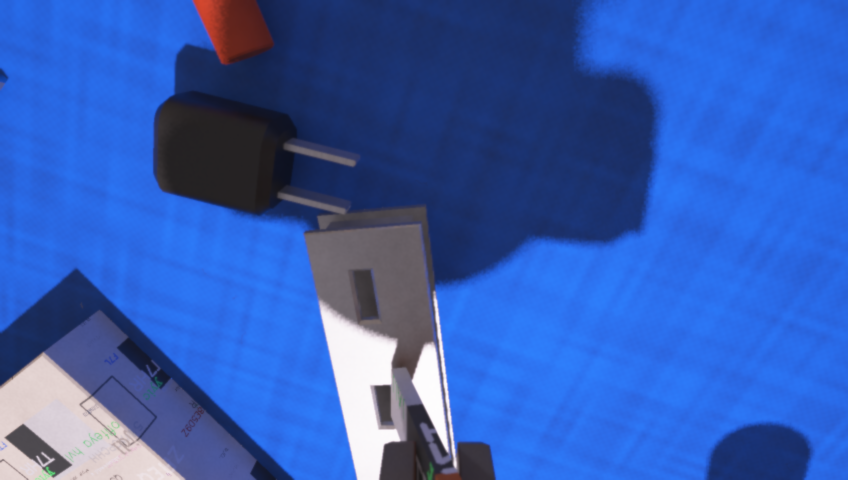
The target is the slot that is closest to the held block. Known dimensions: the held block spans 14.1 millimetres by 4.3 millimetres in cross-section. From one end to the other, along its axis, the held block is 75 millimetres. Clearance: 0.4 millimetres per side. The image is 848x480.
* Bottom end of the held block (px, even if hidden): (398, 391)
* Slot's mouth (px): (385, 407)
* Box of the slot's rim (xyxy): [372, 386, 397, 427]
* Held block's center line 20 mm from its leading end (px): (414, 430)
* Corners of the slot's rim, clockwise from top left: (372, 387), (389, 386), (397, 427), (380, 427)
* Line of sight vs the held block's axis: 30°
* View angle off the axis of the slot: 42°
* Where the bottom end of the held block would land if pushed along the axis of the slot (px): (399, 386)
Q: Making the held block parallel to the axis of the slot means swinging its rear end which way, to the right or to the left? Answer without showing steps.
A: Left
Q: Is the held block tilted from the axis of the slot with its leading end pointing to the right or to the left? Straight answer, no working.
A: Left
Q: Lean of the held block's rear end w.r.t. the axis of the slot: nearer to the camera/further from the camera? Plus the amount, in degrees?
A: 15° nearer
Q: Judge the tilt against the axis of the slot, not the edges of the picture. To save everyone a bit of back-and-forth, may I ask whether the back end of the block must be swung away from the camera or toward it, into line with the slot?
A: Away
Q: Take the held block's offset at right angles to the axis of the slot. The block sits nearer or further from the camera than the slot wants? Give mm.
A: Nearer, 8.5 mm.
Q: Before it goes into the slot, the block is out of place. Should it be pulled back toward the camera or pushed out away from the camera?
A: Pushed out
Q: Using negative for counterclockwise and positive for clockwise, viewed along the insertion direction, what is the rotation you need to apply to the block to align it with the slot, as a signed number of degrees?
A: -8°
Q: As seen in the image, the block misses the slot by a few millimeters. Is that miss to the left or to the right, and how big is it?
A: To the right, 2.7 mm
